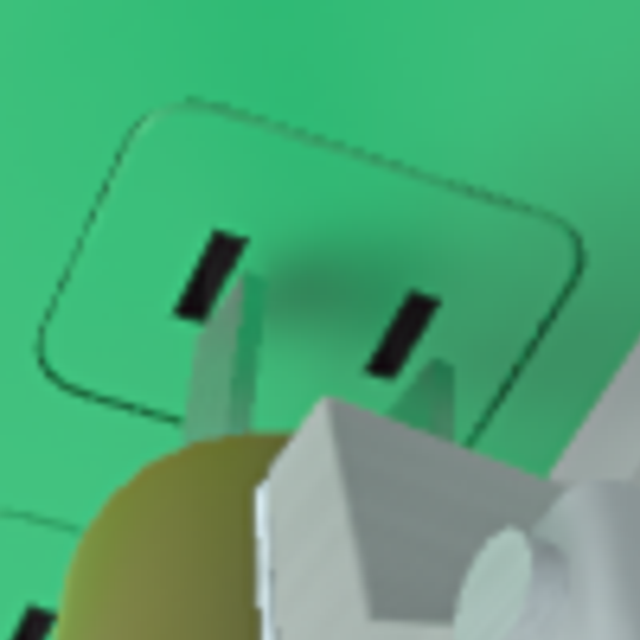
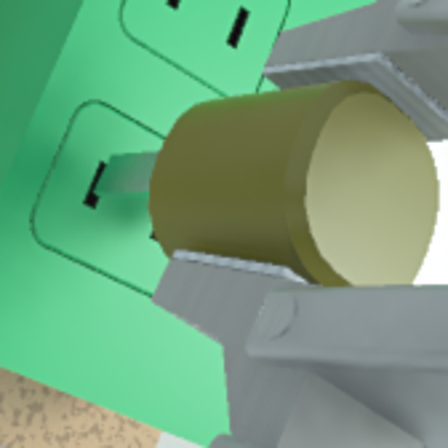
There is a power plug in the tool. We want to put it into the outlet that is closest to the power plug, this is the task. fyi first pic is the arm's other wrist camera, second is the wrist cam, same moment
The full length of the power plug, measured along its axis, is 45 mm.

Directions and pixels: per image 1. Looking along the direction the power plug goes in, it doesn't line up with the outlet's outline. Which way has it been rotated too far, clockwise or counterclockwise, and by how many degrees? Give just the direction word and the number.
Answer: clockwise 6

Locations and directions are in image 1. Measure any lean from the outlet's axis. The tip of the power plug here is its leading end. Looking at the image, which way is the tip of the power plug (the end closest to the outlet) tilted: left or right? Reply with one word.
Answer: right

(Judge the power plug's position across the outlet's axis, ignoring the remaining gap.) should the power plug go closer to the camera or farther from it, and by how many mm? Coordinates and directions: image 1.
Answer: closer to the camera, 0.9 mm

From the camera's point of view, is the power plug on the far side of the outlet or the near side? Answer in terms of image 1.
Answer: The far side

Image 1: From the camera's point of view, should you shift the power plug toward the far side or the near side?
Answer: The near side

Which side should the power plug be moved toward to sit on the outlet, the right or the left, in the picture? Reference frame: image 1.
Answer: left
